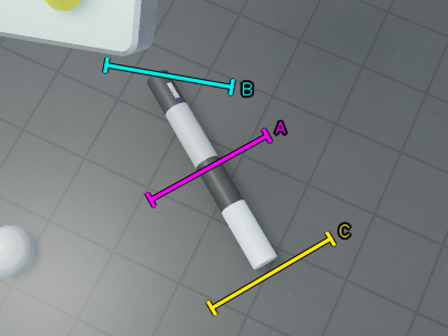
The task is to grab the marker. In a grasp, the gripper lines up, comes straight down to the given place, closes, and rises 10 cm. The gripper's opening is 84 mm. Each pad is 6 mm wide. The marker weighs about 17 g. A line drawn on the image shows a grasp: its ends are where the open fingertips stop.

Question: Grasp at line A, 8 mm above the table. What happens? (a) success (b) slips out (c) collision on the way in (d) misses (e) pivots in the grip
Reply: a
